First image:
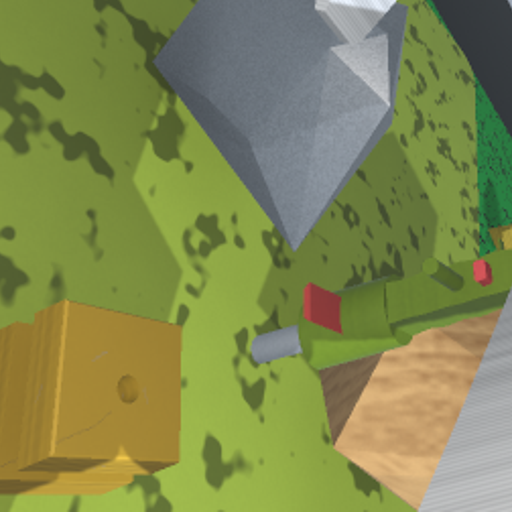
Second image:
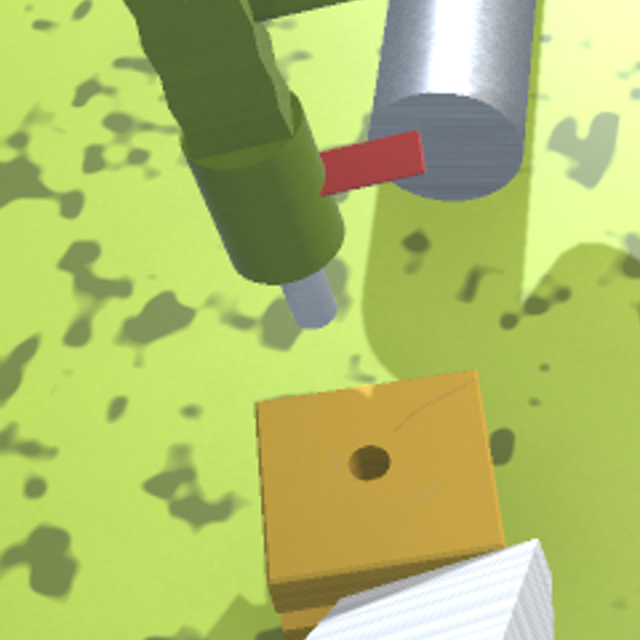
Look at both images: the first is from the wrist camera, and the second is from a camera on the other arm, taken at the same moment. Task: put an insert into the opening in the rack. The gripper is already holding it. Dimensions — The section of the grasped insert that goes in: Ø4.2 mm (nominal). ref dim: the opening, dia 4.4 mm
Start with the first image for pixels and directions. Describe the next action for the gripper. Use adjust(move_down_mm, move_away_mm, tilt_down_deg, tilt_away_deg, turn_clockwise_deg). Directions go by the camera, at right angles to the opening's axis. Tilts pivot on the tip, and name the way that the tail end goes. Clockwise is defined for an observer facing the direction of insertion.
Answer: adjust(-2.4, -1.1, -7, -4, 0)
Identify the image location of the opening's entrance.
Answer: (128,389)
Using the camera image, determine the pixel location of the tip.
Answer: (258,349)
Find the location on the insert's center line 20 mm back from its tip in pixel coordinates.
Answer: (376,316)
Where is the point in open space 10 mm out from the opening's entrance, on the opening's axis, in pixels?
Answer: (179,366)
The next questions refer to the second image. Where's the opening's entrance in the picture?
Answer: (369,463)
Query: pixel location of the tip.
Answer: (316,313)
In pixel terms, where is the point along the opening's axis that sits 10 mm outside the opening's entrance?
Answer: (357,407)
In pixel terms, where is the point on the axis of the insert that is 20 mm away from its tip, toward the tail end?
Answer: (254,158)
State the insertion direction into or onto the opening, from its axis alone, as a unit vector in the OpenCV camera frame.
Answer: [0.04, 0.59, 0.81]
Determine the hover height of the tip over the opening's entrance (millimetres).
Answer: 23.2
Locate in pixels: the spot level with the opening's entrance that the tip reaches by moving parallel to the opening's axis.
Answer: (348,452)
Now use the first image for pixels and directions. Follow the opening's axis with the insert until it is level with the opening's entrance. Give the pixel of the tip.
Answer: (137,401)
